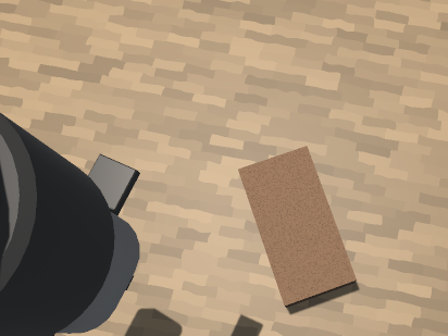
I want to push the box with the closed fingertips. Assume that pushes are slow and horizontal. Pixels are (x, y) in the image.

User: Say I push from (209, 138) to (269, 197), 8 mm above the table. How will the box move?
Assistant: It slides along with almost no turn.
